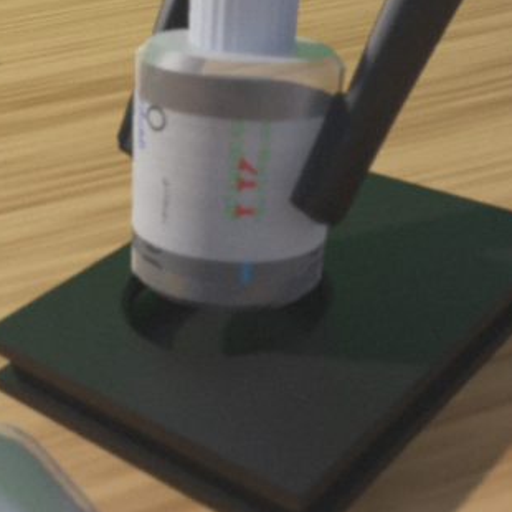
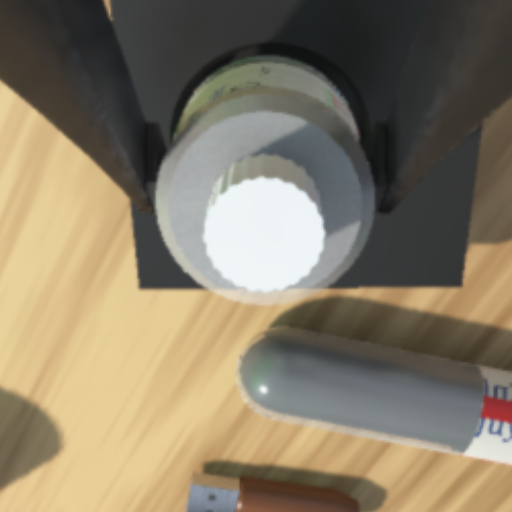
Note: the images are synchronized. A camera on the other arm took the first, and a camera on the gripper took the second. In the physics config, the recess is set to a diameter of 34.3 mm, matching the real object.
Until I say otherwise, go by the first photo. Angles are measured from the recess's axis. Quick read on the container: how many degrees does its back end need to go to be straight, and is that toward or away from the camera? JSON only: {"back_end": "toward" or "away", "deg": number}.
{"back_end": "toward", "deg": 9}

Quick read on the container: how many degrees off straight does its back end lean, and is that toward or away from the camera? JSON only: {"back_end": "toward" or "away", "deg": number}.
{"back_end": "away", "deg": 9}

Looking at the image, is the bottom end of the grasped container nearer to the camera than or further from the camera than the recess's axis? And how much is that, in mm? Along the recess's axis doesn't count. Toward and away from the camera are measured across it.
1 mm further

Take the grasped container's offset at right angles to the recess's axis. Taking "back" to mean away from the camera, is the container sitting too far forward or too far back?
too far back

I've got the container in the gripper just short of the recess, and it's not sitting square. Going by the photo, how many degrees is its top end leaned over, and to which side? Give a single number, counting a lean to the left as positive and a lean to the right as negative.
-7°
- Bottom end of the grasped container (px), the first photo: [225, 276]
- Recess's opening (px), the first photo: [226, 293]
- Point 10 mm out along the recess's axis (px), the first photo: [223, 242]
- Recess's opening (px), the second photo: [270, 140]
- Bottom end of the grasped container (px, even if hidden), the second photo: [267, 144]
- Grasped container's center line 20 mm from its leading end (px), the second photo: [266, 174]
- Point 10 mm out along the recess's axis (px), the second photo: [270, 165]
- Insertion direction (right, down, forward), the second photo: [0.00, -0.57, 0.82]
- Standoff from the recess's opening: 3 mm
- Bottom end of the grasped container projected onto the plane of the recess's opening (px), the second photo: [267, 138]
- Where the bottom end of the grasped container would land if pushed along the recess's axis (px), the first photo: [226, 291]
